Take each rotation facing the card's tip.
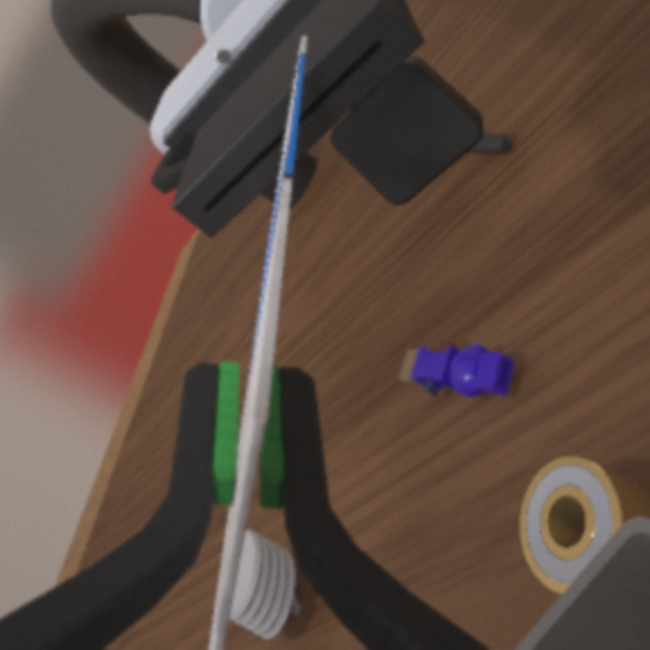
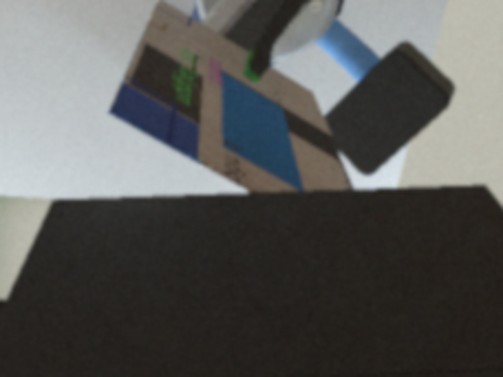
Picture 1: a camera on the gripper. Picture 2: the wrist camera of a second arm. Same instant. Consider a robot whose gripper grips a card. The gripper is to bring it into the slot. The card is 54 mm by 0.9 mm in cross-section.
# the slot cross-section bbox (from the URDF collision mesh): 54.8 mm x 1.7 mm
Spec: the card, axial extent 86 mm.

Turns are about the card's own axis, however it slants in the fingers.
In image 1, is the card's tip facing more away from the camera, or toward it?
Away
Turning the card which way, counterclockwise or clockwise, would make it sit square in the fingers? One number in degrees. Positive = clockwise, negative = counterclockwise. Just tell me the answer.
6
